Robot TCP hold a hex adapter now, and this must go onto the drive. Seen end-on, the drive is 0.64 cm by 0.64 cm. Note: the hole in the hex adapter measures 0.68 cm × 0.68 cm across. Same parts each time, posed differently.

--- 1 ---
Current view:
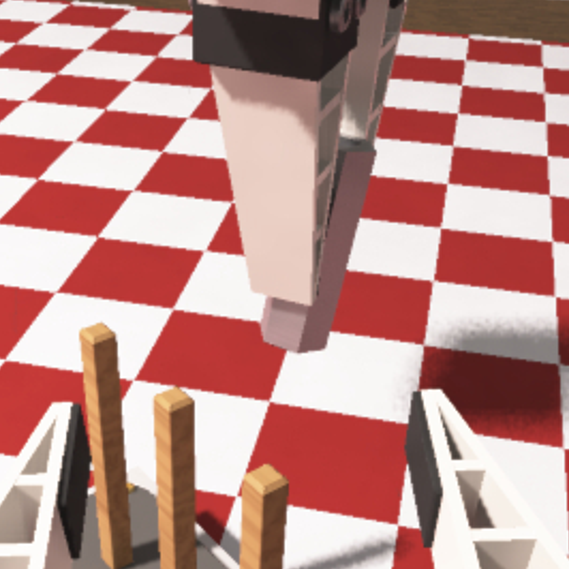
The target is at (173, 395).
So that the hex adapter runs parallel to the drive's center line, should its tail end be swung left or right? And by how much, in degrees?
9° left

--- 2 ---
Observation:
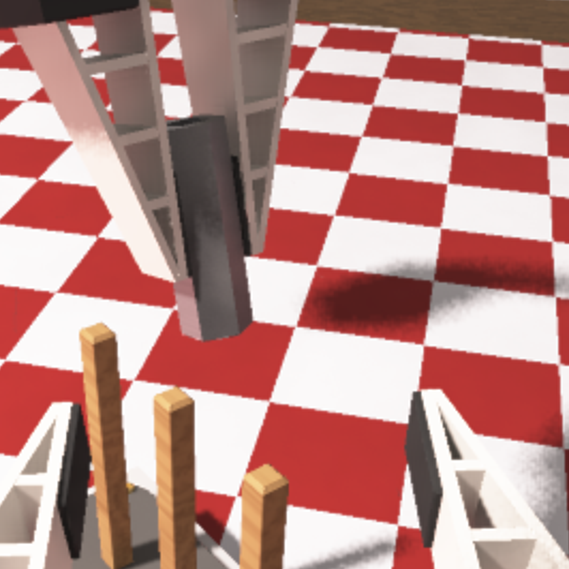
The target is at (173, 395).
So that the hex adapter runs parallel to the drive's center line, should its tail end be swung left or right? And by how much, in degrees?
9° right

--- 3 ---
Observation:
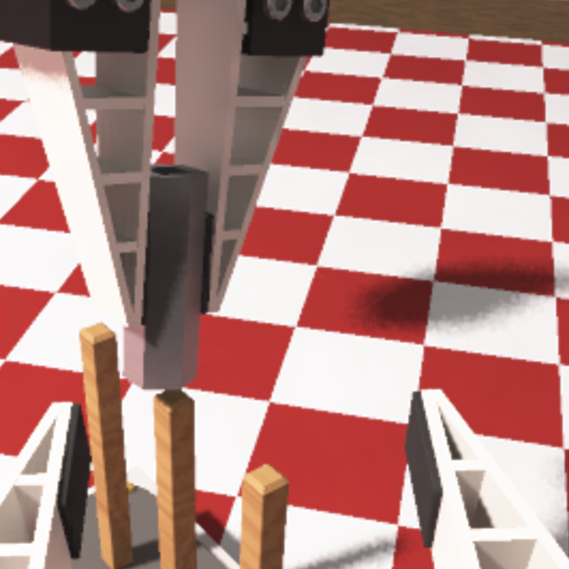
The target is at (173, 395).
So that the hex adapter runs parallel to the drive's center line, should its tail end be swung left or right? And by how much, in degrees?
4° left

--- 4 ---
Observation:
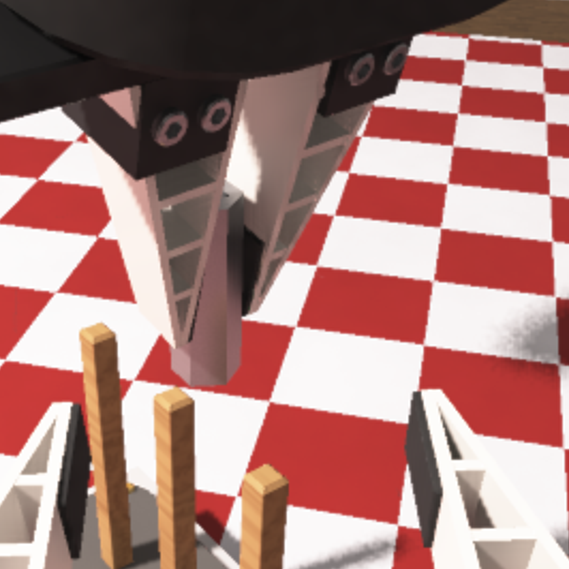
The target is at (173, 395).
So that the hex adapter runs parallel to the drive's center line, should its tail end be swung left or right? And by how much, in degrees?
0°

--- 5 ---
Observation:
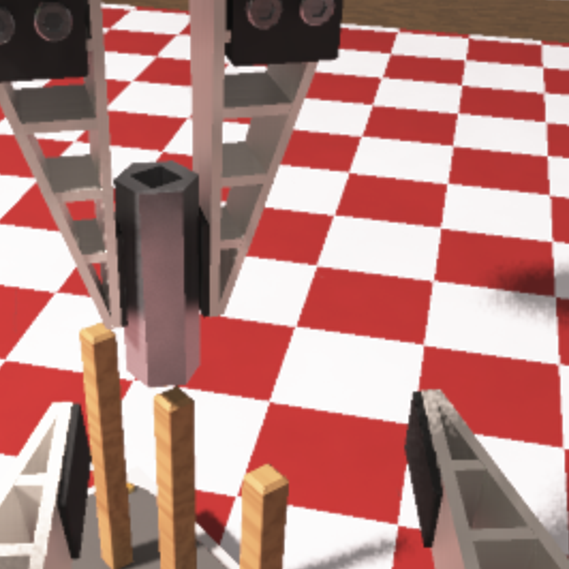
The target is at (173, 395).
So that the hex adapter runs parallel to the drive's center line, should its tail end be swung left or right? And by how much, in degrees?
0°

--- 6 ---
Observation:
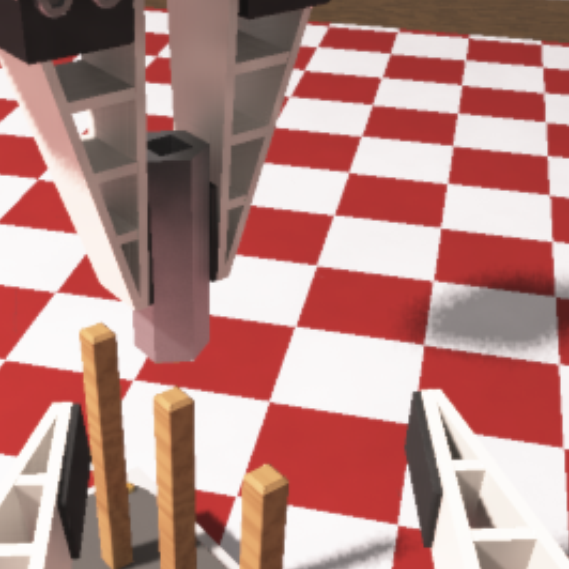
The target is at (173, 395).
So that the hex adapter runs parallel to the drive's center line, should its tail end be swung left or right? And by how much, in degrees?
0°

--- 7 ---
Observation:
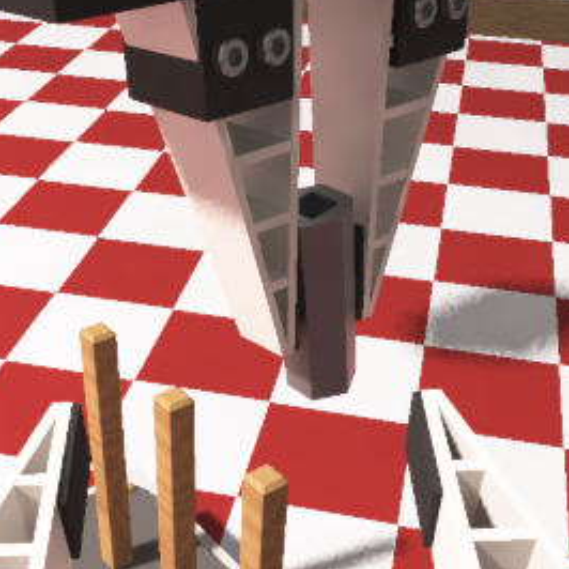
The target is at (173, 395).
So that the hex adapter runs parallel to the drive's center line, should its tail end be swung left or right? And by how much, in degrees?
7° right

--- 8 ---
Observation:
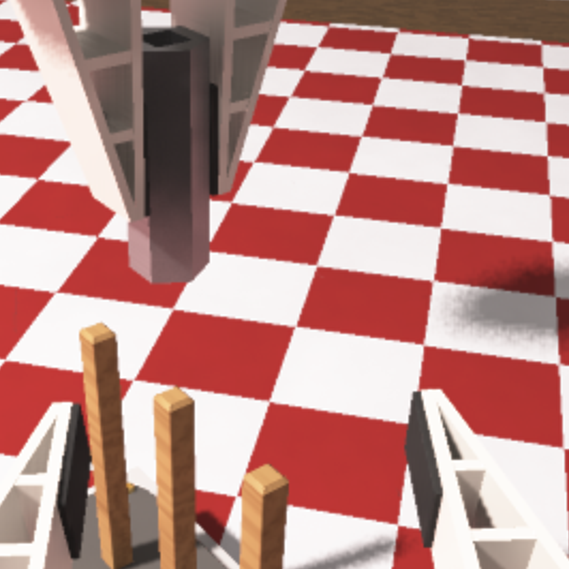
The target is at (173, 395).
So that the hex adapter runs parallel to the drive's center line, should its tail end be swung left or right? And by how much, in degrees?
0°
